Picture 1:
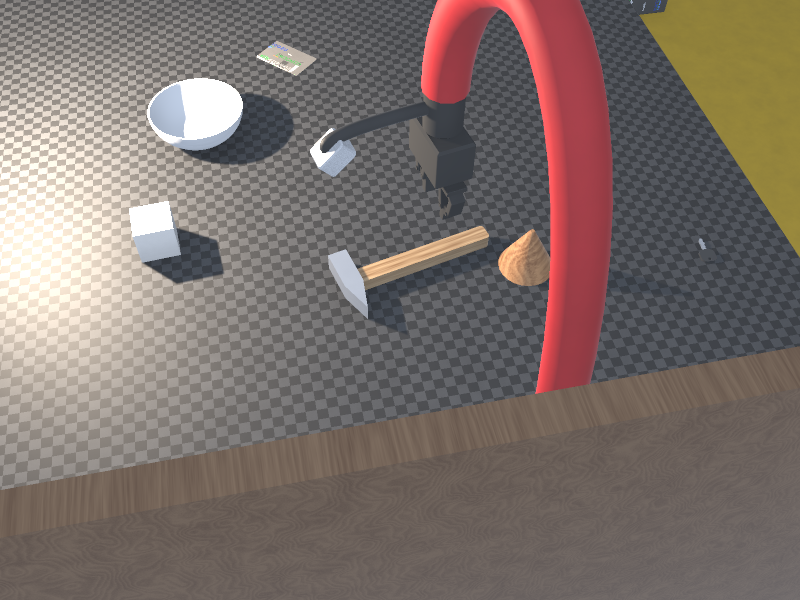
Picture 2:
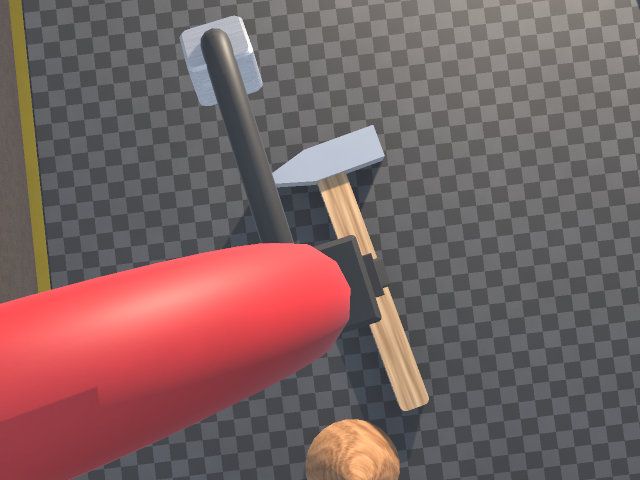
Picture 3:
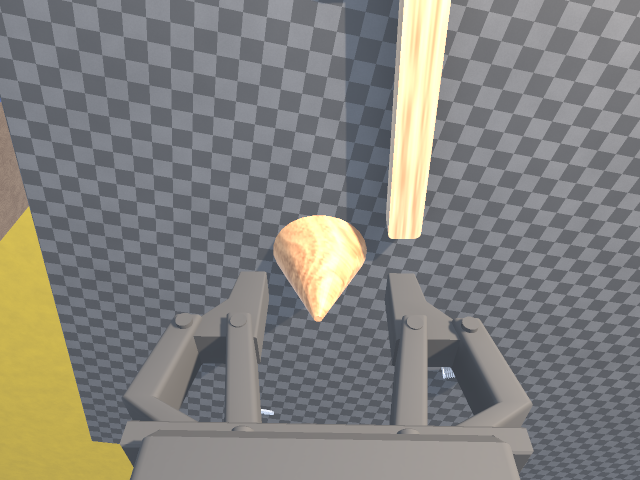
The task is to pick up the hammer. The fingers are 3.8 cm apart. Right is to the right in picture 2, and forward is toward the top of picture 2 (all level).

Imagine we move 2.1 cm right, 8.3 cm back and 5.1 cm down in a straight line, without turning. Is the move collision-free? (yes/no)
yes
